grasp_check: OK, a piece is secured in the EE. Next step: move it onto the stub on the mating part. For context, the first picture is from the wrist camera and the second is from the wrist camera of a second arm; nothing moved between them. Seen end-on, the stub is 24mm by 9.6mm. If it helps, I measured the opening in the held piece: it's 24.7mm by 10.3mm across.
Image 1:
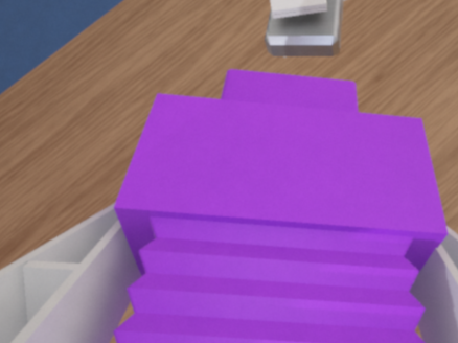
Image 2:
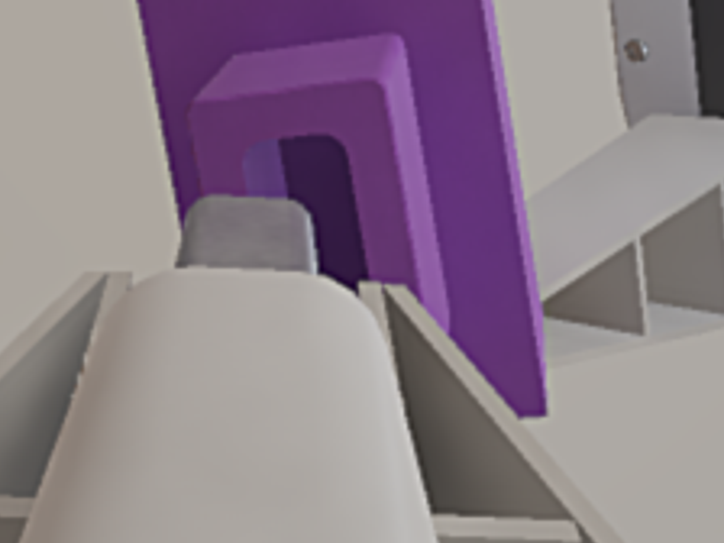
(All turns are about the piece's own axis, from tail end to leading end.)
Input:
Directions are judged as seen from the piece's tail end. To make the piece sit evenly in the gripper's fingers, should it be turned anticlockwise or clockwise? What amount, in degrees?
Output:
Anticlockwise, 2 degrees
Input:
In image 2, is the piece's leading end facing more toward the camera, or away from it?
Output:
Toward
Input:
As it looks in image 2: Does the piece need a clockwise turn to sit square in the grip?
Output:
Yes
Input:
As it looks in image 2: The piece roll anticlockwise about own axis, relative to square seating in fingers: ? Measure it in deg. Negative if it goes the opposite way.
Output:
2
